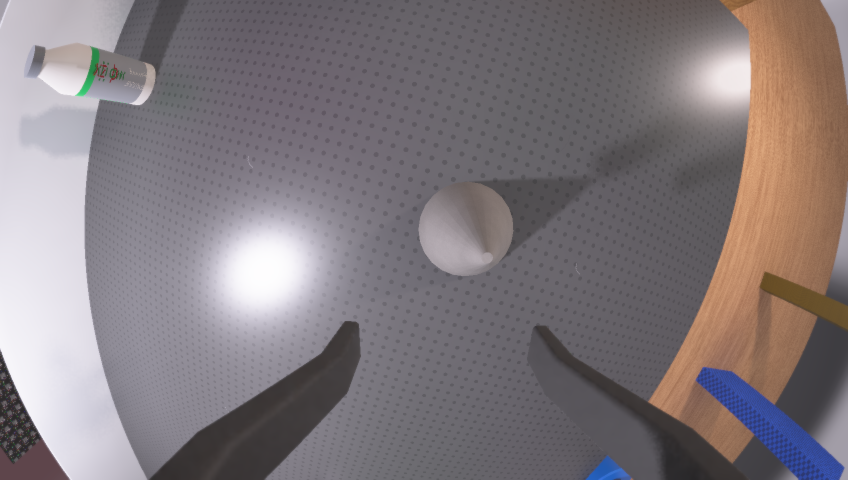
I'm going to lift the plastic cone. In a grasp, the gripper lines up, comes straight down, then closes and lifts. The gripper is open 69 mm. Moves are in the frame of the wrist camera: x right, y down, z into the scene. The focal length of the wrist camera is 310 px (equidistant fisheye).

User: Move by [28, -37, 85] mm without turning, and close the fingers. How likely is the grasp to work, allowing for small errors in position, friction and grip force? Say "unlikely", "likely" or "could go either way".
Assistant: likely

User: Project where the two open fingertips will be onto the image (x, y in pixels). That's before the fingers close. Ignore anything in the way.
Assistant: [427, 245] and [528, 249]

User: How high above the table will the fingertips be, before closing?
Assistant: 60 mm
